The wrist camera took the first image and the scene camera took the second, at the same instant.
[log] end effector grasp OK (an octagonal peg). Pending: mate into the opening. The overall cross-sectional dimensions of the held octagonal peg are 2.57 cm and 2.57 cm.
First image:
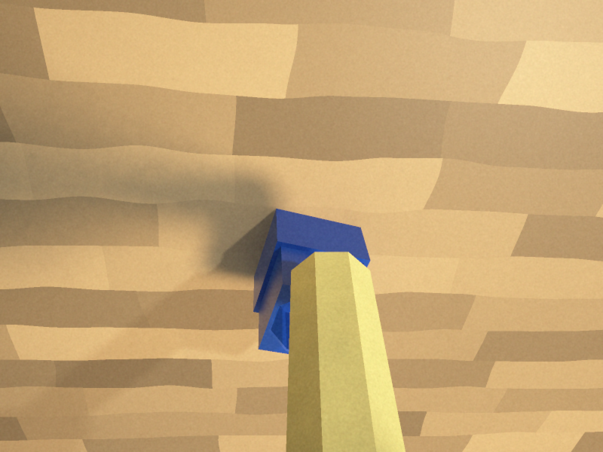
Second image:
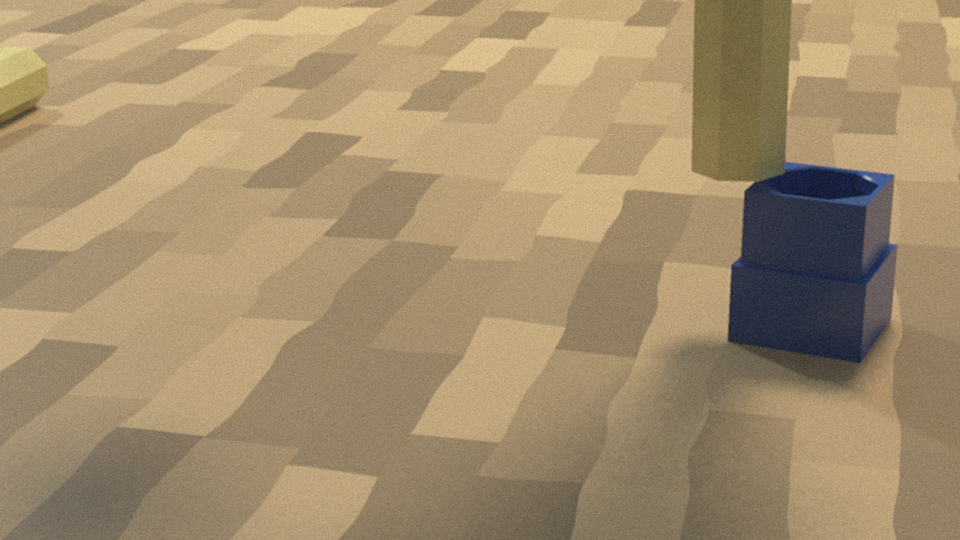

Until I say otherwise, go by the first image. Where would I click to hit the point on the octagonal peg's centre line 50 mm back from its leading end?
(340, 417)
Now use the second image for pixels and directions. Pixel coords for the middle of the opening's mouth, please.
(820, 182)
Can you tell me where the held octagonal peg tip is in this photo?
(738, 165)
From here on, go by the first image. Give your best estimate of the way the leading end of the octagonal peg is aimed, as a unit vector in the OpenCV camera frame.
[0.00, -0.55, 0.83]
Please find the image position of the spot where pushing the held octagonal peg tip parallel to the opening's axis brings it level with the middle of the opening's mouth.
(329, 277)
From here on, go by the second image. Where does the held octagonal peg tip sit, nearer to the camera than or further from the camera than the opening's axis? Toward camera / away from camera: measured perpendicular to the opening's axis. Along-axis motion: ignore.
Further
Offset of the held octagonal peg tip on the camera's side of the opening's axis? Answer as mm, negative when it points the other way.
-3.8
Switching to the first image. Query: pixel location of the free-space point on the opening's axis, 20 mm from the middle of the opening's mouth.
(319, 371)
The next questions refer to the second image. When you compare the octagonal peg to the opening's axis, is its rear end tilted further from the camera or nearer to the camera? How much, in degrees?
Nearer, 4°
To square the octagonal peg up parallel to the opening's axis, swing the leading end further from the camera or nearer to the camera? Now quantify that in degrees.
Nearer, 4°
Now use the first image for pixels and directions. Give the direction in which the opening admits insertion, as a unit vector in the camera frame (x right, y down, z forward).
[-0.06, -0.57, 0.82]
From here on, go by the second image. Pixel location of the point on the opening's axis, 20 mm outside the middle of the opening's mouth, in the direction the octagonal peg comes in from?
(825, 112)
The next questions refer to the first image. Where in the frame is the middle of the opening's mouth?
(314, 326)
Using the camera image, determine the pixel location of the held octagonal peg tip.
(330, 283)
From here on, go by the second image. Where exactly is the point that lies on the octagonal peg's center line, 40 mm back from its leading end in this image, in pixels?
(742, 26)
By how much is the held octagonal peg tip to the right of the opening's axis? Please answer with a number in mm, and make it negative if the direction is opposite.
-22.9
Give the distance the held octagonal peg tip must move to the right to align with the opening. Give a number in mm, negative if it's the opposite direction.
22.9
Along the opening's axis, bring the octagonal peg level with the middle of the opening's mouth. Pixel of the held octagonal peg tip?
(737, 174)
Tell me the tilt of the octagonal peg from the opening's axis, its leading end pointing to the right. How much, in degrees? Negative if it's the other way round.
1
